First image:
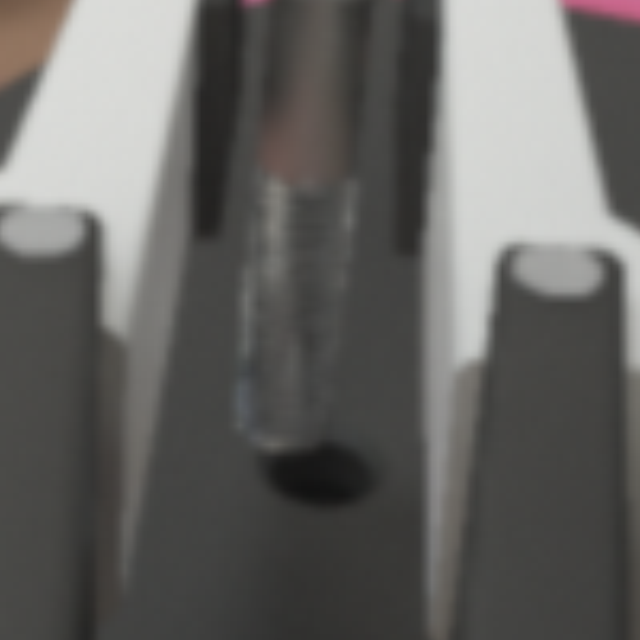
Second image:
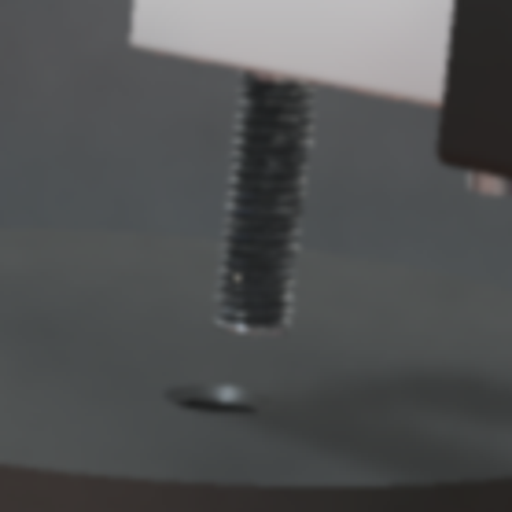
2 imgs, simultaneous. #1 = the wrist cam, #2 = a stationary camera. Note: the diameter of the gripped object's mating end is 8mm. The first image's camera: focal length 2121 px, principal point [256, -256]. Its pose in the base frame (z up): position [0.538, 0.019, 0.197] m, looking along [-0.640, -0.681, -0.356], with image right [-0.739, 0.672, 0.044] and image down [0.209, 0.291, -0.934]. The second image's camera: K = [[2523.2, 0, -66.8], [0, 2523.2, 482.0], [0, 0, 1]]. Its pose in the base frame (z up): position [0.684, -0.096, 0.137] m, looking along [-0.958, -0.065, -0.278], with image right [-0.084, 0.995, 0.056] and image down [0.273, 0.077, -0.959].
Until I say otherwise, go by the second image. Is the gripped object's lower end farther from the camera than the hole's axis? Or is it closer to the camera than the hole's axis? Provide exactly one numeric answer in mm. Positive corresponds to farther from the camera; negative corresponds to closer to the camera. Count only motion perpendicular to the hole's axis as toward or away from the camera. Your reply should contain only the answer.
-7.2
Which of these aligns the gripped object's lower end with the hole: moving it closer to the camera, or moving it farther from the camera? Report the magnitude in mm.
farther, 7.2 mm
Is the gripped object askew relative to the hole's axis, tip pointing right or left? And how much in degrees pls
left, 1°
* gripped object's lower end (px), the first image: [282, 421]
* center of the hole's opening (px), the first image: [321, 462]
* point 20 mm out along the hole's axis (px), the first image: [334, 266]
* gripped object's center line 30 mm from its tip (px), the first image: [312, 102]
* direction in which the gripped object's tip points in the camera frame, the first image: [-0.07, 0.93, 0.36]
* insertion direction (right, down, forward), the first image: [-0.04, 0.93, 0.36]
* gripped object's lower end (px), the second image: [251, 327]
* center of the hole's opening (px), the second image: [217, 399]
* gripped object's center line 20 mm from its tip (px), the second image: [273, 126]
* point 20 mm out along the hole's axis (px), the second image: [235, 208]
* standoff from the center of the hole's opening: 9.4 mm
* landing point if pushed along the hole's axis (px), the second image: [242, 418]
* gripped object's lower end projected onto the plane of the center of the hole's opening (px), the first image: [277, 514]
